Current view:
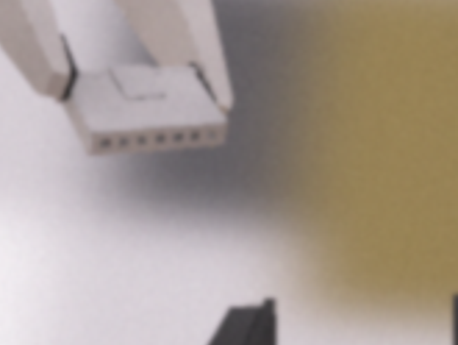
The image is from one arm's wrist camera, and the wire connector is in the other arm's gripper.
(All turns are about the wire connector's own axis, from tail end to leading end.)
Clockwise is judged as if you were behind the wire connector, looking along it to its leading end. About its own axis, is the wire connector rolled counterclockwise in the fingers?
no
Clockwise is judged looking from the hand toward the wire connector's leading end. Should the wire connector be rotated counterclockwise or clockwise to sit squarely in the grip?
counterclockwise
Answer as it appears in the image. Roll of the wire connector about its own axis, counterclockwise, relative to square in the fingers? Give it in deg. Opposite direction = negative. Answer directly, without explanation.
14
